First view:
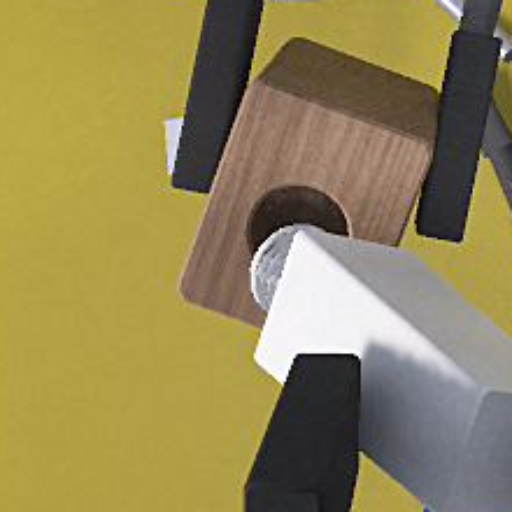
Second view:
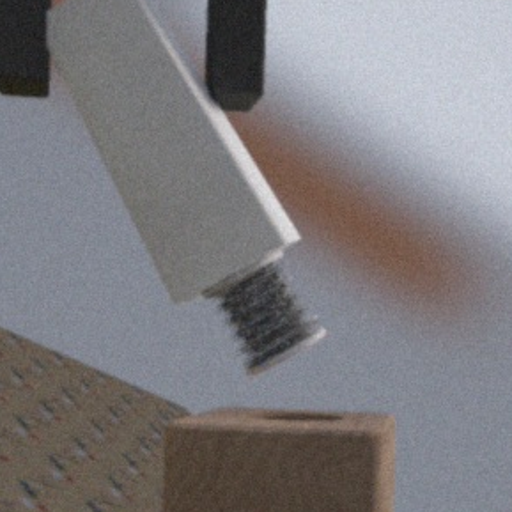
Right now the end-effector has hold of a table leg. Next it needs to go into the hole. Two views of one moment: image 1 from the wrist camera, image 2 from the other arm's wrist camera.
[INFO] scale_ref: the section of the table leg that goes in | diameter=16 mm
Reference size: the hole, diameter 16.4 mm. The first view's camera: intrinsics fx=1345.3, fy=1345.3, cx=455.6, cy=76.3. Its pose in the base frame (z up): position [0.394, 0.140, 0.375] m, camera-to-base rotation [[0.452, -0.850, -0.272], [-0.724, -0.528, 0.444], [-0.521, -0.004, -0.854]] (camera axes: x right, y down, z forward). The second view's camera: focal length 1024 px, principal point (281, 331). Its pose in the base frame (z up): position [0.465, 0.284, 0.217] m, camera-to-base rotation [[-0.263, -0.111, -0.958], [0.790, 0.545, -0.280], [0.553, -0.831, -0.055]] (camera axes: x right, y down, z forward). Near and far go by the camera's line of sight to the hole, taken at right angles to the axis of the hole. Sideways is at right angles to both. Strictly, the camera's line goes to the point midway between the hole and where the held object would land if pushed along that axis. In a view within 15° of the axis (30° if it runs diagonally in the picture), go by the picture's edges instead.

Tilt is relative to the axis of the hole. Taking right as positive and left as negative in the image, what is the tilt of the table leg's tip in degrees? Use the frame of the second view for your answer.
31°
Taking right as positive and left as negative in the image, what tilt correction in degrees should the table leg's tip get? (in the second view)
-31°
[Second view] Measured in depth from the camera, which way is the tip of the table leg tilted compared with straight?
Away from the camera
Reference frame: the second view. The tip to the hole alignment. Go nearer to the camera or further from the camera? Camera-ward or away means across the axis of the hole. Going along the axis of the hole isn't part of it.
nearer
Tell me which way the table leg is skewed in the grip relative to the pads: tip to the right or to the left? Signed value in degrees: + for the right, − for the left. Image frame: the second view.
+31
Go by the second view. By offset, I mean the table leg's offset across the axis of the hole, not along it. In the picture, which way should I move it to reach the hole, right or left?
right
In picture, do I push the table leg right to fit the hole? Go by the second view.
Yes
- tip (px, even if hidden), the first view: (294, 269)
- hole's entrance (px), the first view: (299, 234)
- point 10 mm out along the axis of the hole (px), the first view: (290, 253)
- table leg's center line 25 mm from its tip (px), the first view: (362, 328)
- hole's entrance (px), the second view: (291, 416)
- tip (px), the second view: (287, 355)
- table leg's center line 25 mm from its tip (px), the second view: (215, 225)
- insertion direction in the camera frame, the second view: [-0.03, 1.00, -0.01]
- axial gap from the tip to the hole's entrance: 10.1 mm
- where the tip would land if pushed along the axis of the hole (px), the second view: (285, 415)
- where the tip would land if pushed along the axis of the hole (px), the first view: (302, 249)
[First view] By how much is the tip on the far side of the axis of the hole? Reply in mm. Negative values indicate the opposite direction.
+2.2
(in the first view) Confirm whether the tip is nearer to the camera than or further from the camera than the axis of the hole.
further
